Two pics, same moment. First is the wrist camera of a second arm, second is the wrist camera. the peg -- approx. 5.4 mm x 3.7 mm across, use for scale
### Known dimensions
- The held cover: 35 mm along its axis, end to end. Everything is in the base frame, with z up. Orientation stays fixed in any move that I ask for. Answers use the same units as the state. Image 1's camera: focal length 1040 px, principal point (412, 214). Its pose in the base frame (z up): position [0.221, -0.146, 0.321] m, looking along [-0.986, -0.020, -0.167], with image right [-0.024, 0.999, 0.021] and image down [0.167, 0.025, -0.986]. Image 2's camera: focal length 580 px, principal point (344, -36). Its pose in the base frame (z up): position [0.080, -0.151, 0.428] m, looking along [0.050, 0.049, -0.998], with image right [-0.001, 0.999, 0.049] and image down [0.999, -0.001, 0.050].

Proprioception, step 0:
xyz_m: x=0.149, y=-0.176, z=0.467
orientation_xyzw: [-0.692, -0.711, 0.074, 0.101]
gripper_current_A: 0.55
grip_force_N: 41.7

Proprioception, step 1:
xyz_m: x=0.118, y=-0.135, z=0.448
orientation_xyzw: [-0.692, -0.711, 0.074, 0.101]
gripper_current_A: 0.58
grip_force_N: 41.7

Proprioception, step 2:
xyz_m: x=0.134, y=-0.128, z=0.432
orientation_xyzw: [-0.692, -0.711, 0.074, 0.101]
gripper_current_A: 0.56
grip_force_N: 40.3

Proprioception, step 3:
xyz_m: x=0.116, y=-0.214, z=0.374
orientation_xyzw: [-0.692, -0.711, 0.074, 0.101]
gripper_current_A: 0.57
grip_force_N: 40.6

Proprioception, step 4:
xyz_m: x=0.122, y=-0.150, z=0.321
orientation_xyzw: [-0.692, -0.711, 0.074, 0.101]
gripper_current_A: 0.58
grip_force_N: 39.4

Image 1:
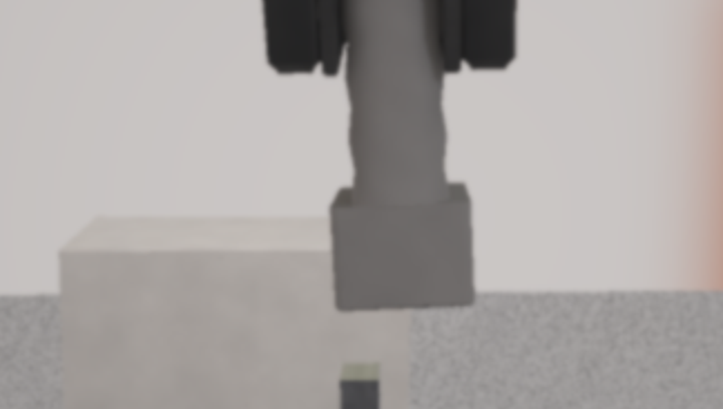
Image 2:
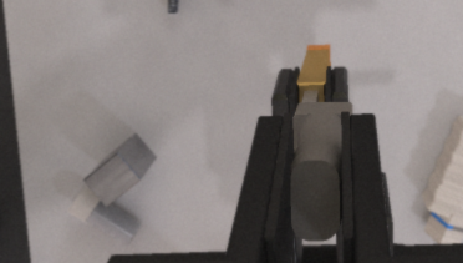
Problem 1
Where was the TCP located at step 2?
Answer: x=0.134, y=-0.128, z=0.432

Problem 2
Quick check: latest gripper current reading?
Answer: 0.58 A

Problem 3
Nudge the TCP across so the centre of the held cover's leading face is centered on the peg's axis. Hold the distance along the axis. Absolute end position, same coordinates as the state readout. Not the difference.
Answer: x=0.122, y=-0.155, z=0.321

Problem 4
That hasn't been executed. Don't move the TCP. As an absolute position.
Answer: x=0.122, y=-0.150, z=0.321
